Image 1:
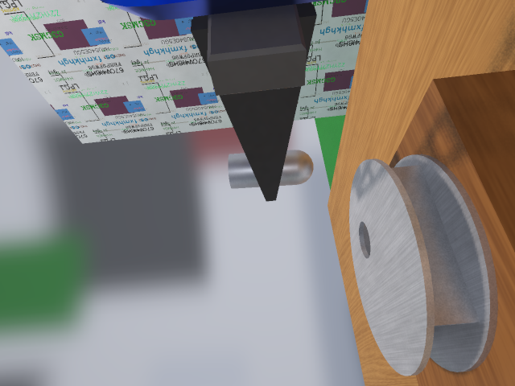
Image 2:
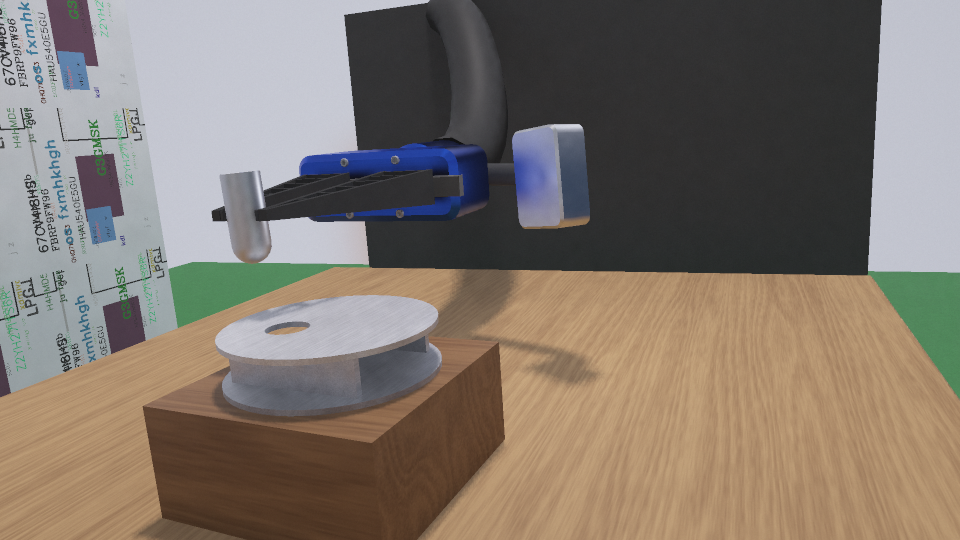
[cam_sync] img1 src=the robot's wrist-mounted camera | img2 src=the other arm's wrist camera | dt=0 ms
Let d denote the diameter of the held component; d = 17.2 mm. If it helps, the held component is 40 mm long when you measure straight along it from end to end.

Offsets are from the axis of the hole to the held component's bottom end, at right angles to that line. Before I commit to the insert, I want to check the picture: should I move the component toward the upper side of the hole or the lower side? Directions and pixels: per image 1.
Move it toward the lower side in the picture.
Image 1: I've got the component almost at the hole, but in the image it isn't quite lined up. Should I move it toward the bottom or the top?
bottom
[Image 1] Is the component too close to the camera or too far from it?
Too close
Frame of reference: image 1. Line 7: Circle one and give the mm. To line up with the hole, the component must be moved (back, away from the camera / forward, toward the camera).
Back, away from the camera, 5 mm
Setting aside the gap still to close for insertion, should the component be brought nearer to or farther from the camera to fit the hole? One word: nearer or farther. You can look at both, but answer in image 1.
farther
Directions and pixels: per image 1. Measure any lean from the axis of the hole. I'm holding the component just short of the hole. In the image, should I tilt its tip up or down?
Up
